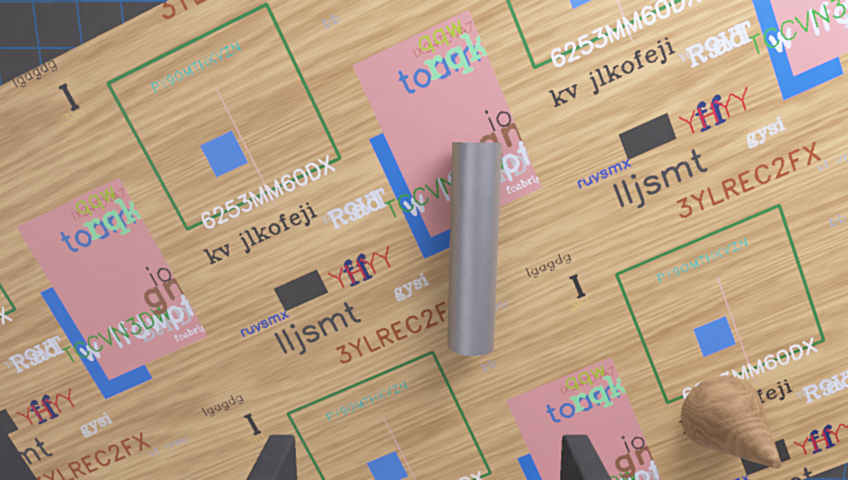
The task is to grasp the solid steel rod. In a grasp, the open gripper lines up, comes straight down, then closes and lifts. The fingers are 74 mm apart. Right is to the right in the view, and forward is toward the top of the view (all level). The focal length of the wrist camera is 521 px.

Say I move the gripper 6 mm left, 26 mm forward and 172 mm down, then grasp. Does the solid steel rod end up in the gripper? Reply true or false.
false

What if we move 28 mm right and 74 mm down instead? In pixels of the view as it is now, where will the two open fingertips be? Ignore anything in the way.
(406, 360) and (582, 360)

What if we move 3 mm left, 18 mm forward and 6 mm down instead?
(288, 401) and (546, 401)
